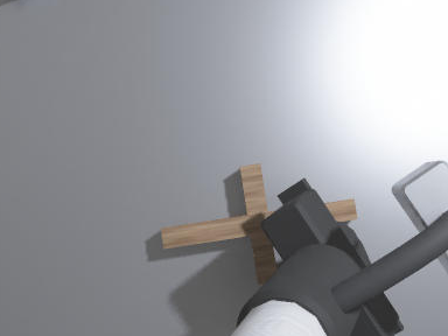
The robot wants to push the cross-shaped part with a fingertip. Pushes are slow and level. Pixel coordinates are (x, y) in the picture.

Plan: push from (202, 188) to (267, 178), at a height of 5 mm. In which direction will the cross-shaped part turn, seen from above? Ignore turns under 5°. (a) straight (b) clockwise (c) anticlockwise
b

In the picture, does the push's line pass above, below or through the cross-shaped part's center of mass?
Above it

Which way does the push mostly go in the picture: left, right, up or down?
right
